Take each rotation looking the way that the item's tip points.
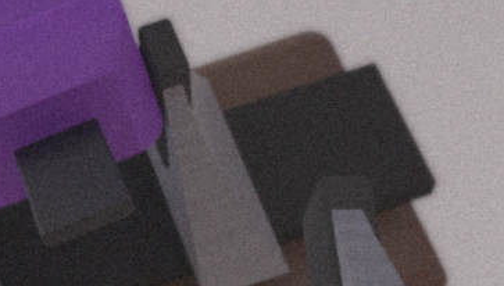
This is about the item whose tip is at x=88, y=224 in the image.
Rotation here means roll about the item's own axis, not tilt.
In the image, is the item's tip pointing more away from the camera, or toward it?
toward
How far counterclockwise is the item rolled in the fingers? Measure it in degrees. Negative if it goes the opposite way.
-5
